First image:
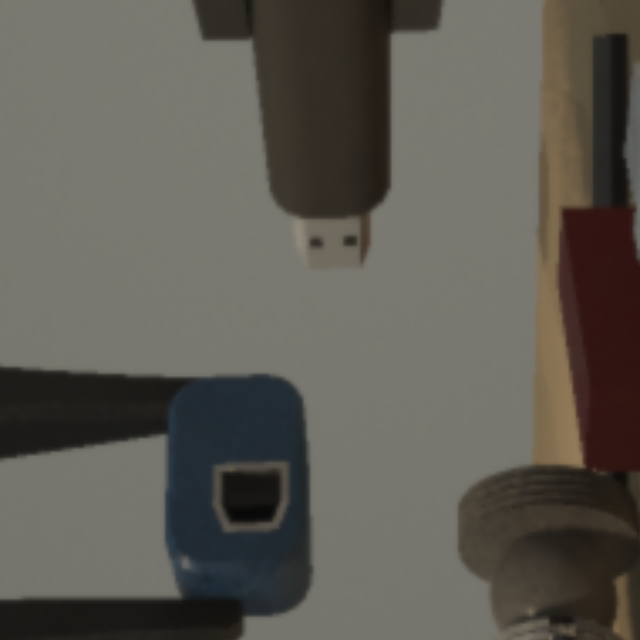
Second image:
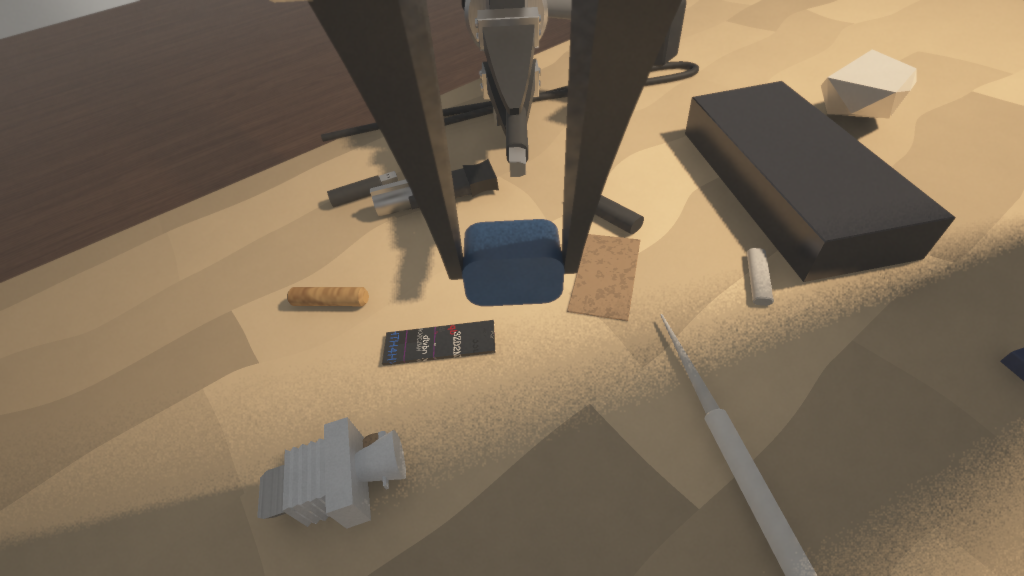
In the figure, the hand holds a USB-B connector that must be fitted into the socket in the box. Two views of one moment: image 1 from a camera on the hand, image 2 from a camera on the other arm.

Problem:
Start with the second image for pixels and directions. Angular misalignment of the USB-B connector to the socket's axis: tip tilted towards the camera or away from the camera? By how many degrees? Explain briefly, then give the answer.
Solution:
Tip at (517, 169)
30 mm back along its center line: (516, 134)
If it were straight, that would be at (515, 134)
The difference has a component of 0.5 px towards the camera
At about 1.9 px/mm, that's 0.5 / 1.9 = 0.3 mm
Its tail end leans asin(0.3 / 30) = 1° that way, so its tip points away from the camera
=> away, 1 deg
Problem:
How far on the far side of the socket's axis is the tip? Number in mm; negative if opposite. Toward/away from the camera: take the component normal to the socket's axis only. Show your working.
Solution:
The second image: tip at (517, 169), socket at (525, 246)
The first image: tip at (333, 240), socket at (250, 496)
Let g be the gap along the axis, d the offset away from the second image's camera, and s the offset to the right in the second image
s ≈ -0.7 mm
In the second image it looks 33.9 mm out along the axis: 0.67 g - 0.74 d = 33.9
In the first image it looks 13.0 mm across the axis (right is positive): 0.98 d - 0.18 s = 13.0
Solving: g = 65.1 mm, d = 13.1 mm
=> 13.1
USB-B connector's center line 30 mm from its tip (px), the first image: (323, 71)
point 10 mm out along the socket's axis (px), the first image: (246, 465)
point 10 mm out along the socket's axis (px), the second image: (524, 226)
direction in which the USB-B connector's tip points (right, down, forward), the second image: [0.01, 0.74, -0.67]
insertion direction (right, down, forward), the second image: [0.03, 0.73, -0.68]
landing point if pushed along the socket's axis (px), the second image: (526, 274)
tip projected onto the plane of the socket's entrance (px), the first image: (344, 491)
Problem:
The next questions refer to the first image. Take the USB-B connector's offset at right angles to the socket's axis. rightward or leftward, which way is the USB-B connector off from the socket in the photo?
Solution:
rightward
